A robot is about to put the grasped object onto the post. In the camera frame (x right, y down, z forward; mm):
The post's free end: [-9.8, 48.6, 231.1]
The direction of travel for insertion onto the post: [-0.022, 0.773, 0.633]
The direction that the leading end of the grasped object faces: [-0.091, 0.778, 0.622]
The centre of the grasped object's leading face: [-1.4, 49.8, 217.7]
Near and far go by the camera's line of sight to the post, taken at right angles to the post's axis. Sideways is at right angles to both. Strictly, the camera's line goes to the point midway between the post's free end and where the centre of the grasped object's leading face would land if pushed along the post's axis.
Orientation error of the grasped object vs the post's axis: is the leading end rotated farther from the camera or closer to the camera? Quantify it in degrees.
1° closer
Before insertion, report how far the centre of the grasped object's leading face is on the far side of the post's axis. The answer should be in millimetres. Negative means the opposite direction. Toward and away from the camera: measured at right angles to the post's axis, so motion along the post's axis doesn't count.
-11
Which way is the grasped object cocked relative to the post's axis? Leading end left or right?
Left
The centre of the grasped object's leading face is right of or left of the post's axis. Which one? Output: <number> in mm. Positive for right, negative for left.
8
